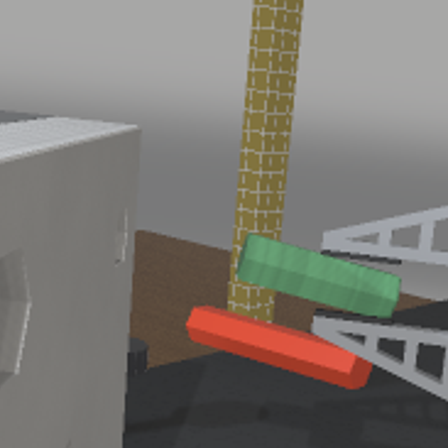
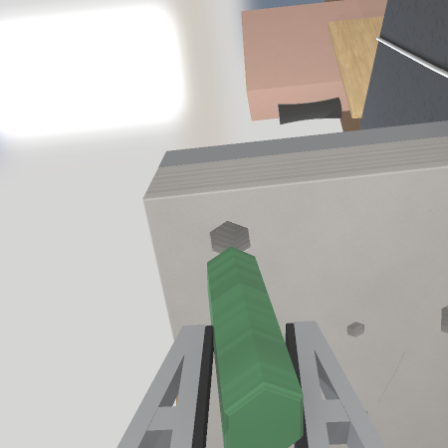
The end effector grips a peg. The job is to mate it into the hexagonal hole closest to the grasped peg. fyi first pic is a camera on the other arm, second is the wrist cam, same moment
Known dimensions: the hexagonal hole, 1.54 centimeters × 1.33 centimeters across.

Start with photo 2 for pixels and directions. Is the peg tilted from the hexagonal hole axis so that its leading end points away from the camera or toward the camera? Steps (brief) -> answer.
Leading end at (231, 271)
30 mm back along its center line: (250, 360)
If it were straight, that would be at (222, 386)
The difference has a component of 22.8 px toward the camera
At about 4.04 px/mm, that's 22.8 / 4.04 = 5.6 mm
Its back end leans asin(5.6 / 30) = 11° that way, so its leading end points away from the camera
Answer: away

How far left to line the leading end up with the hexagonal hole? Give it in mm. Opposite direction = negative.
1.1

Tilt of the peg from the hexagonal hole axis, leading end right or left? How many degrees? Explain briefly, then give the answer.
Leading end at (231, 271)
30 mm back along its center line: (250, 360)
If it were straight, that would be at (222, 386)
The difference has a component of 25.9 px right
At about 5.31 px/mm, that's 25.9 / 5.31 = 4.9 mm
Its back end leans asin(4.9 / 30) = 9° that way, so its leading end points left
Answer: left, 9 degrees

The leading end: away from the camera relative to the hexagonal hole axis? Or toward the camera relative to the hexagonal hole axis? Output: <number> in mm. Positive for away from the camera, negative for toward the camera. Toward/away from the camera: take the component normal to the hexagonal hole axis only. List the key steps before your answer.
Photo 2: leading end at (231, 271), hexagonal hole at (230, 240)
Photo 1: leading end at (242, 255), hexagonal hole at (121, 237)
Let g be the gap along the axis, d the offset away from photo 2's camera, and s the offset to the right in photo 2
s ≈ 1.1 mm
In photo 2 it looks 7.5 mm out along the axis: 0.61 g + 0.79 d = 7.5
In photo 1 it looks 32.2 mm out along the axis: 0.98 g - 0.19 d - 0.01 s = 32.2
Solving: g = 30.2 mm, d = -13.8 mm
Answer: -13.8

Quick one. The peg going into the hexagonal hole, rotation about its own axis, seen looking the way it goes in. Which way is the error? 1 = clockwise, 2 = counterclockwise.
1

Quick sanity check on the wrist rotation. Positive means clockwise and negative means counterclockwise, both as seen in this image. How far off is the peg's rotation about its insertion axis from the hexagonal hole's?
6°
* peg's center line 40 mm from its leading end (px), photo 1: (381, 294)
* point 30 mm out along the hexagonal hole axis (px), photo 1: (238, 249)
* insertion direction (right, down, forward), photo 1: [-0.99, -0.11, 0.00]
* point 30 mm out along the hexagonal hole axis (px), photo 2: (223, 311)
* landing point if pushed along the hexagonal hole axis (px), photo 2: (236, 206)
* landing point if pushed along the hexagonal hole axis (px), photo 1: (130, 243)
